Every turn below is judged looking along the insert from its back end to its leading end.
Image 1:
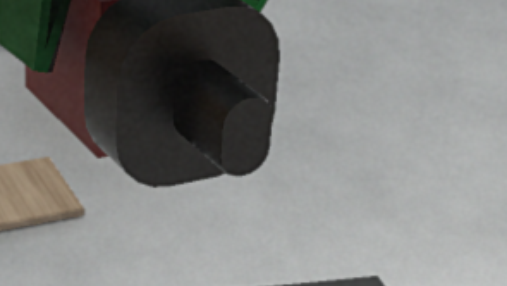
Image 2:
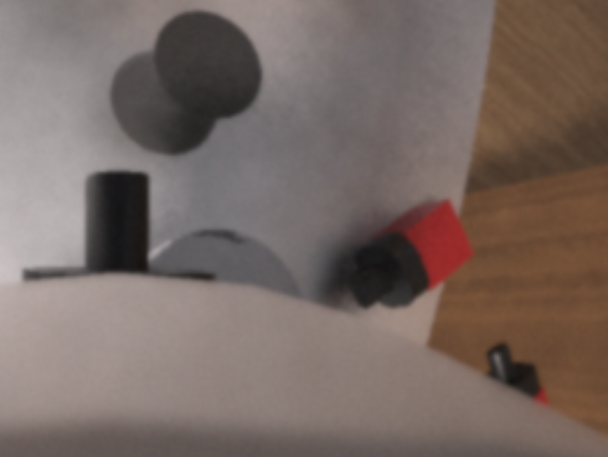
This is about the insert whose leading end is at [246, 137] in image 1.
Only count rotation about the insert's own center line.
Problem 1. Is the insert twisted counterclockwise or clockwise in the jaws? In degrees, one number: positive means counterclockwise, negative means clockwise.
-17
